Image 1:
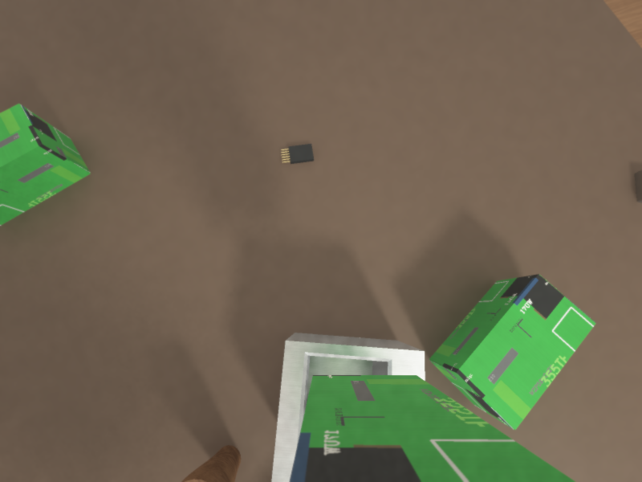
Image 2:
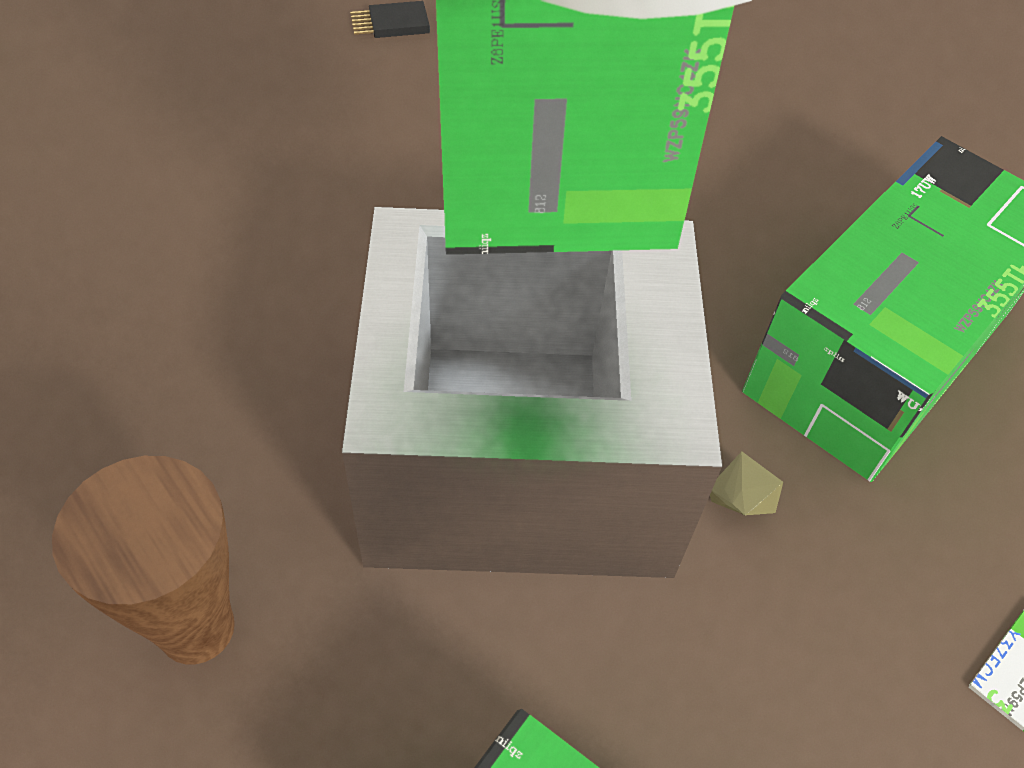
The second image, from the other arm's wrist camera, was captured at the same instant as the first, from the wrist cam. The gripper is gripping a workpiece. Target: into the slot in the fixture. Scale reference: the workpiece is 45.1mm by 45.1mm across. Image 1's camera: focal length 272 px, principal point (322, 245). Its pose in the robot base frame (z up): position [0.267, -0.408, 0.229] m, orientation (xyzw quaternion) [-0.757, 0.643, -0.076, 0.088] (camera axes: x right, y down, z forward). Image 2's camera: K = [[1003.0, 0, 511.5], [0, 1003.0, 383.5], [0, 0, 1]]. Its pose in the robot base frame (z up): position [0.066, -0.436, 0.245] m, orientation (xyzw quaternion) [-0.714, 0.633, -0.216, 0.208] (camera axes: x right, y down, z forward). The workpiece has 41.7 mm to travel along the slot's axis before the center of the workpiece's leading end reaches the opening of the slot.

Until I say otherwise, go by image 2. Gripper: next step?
Twist the workpiece 4° clockwise, as seen from its rear end. Shift the workpiece 4.7 mm left and 2.2 mm toward the camera. Then guide it straight in.
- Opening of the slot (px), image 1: (345, 404)
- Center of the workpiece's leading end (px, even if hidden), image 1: (366, 433)
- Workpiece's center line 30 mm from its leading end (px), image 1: (380, 474)
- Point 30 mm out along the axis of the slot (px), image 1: (351, 426)
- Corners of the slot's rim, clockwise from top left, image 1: (307, 356), (388, 362), (387, 455), (300, 448)
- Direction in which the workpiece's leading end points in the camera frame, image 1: [0.01, 0.25, 0.97]
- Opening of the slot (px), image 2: (519, 307)
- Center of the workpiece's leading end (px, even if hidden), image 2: (552, 173)
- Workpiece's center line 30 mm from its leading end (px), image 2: (562, 50)
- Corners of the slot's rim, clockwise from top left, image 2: (426, 231), (613, 239), (622, 393), (413, 384)
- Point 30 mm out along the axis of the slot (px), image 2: (526, 219)
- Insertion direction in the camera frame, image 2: [-0.04, 0.57, 0.82]
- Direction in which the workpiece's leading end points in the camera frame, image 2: [-0.03, 0.58, 0.81]
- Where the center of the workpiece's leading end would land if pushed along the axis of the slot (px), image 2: (539, 302)
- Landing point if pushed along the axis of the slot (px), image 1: (354, 401)
